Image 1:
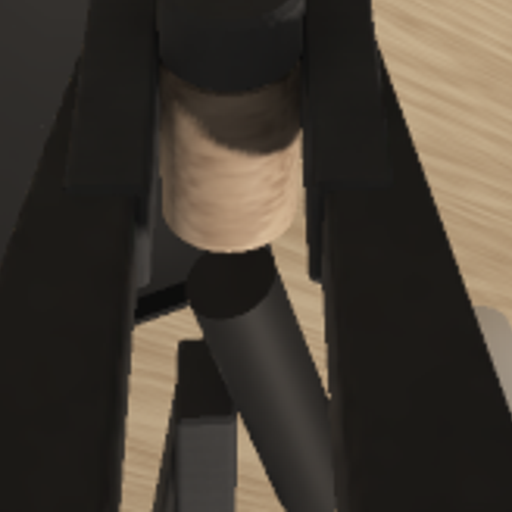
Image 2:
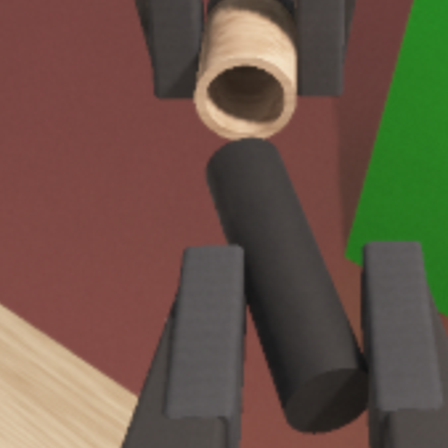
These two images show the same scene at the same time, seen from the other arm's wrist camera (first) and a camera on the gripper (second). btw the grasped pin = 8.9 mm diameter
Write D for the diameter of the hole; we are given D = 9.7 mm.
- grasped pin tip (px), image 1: [230, 278]
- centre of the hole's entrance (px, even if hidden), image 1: [230, 202]
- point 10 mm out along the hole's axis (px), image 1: [229, 284]
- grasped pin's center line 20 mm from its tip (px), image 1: [282, 400]
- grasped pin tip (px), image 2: [243, 167]
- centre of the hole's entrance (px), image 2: [245, 99]
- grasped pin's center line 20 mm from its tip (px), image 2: [289, 292]
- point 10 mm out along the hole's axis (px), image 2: [242, 145]
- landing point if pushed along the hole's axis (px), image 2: [246, 113]
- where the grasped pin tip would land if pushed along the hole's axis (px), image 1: [231, 186]
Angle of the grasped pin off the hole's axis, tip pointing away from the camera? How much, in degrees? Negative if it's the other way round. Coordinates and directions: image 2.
-5
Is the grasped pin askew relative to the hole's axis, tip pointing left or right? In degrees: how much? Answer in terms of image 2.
16 deg left
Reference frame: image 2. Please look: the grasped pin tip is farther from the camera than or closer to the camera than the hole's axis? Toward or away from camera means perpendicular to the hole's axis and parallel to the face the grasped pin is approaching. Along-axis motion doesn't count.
farther
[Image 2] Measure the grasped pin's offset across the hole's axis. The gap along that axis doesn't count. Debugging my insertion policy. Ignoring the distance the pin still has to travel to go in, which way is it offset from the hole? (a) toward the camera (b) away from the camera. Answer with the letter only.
b
